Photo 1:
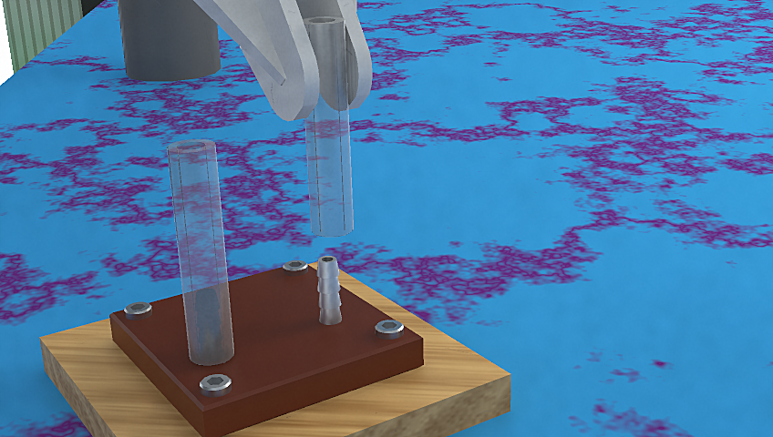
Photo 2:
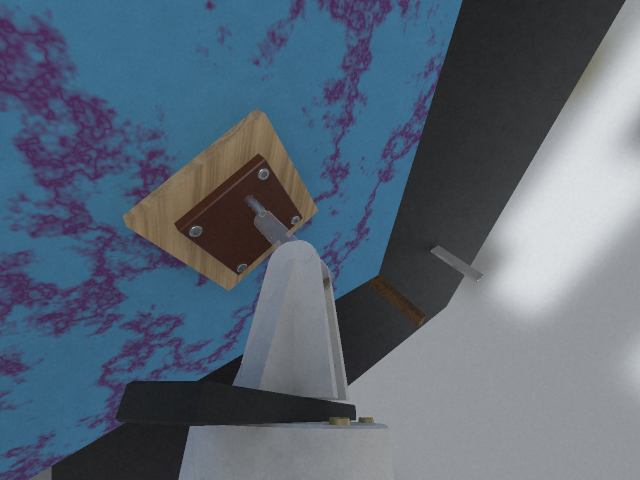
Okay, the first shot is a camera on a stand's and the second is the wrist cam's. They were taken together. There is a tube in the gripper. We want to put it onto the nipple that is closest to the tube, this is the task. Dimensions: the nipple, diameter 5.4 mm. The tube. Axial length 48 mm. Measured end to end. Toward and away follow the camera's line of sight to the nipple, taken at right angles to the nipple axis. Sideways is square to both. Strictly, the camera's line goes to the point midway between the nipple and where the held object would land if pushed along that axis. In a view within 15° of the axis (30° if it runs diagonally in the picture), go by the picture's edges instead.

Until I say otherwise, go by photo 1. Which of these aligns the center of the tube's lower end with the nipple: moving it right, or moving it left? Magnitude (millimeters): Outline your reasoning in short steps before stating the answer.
Leading end at (332, 230), nipple at (327, 259)
Gap along the axis ≈ 5.9 mm
Pushed straight on, it lands at (333, 253)
Its miss has a component of 6.7 px right
Scale that way ≈ 4.33 px/mm
Offset = 6.7 / 4.33 = 1.5 mm
So: Left, 1.5 mm
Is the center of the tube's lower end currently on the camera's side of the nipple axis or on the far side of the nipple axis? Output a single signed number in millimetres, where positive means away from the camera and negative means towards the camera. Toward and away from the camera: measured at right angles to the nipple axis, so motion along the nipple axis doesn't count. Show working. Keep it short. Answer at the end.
Photo 1: leading end at (332, 230), nipple at (327, 259)
Photo 2: leading end at (262, 218), nipple at (263, 213)
Let g be the gap along the axis, d the offset away from photo 1's camera, and s the offset to the right in photo 1
s ≈ 1.5 mm
In photo 1 it looks 6.7 mm out along the axis: 0.92 g + 0.38 d = 6.7
In photo 2 it looks -1.9 mm across the axis (right is positive): -0.84 d + 0.55 s = -1.9
Solving: g = 5.9 mm, d = 3.2 mm
So: 3.2
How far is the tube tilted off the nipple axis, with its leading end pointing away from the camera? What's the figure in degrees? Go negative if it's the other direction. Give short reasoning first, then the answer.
Leading end at (332, 230)
30 mm back along its center line: (326, 103)
If it were straight, that would be at (326, 103)
The difference has a component of 0.0 px away from the camera
At about 1.1 px/mm, that's 0.0 / 1.1 = 0.0 mm
Its tail end leans asin(0.0 / 30) = 0° that way
So: 0
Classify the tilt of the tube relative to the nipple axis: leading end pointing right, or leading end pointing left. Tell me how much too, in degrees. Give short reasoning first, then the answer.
Leading end at (332, 230)
30 mm back along its center line: (326, 103)
If it were straight, that would be at (326, 103)
The difference has a component of 0.0 px right
At about 4.53 px/mm, that's 0.0 / 4.53 = 0.0 mm
Its tail end leans asin(0.0 / 30) = 0° that way
So: 0°
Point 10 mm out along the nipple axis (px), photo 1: (325, 218)
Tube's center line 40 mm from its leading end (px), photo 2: (311, 270)
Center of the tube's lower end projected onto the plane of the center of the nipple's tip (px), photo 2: (256, 212)
